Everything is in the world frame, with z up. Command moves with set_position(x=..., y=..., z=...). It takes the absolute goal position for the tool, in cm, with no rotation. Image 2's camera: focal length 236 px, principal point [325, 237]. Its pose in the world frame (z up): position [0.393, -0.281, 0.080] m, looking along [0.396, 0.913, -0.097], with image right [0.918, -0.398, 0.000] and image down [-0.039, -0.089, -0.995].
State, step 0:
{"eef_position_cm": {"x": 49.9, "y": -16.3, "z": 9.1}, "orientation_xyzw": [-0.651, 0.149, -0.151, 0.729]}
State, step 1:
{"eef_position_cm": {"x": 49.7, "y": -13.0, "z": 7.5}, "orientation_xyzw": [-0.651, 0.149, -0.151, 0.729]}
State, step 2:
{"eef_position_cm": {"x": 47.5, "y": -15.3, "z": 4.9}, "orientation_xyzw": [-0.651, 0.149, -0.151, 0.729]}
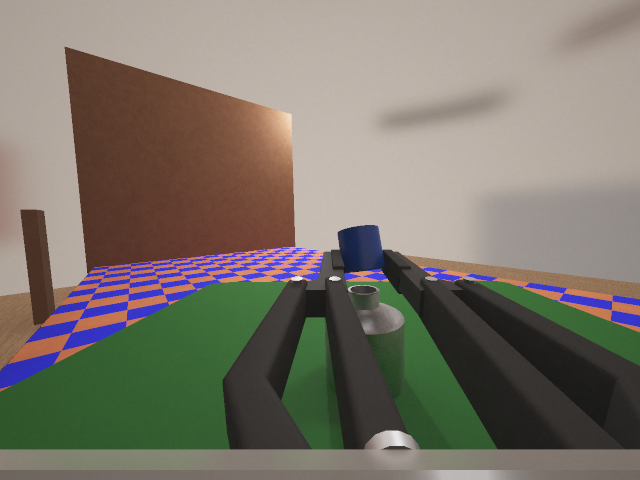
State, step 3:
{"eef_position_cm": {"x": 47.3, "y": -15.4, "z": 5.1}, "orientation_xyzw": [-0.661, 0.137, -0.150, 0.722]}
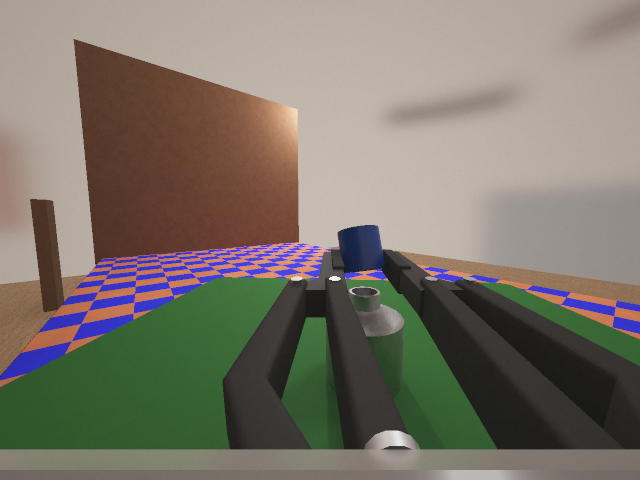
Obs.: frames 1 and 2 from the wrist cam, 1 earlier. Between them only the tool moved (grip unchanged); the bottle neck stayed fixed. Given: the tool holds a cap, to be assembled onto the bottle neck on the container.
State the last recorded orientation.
[-0.661, 0.137, -0.150, 0.722]
